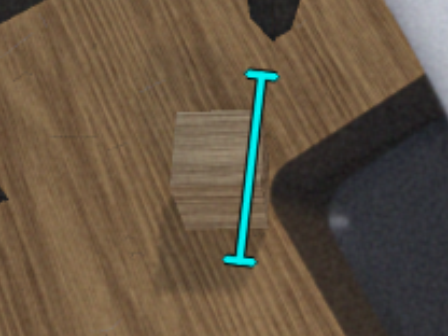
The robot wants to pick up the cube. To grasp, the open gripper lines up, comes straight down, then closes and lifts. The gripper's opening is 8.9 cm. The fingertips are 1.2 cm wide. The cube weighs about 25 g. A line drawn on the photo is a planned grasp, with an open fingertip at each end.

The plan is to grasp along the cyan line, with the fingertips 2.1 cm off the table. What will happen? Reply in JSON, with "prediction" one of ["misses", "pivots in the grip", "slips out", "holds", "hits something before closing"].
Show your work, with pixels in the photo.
Open fingertips: [239, 260] and [261, 75]
Way in: clear.
The fingers overlap it by 1.4 cm from their tips.
Width at the pads: 3.5 cm
Once gripped, the pads press on it head-on.
Weight: about 25 g
Center of mass: [223, 171], 1.3 cm horizontally from the middle of where it's gripped
The pads can hold that.
Answer: {"prediction": "holds"}
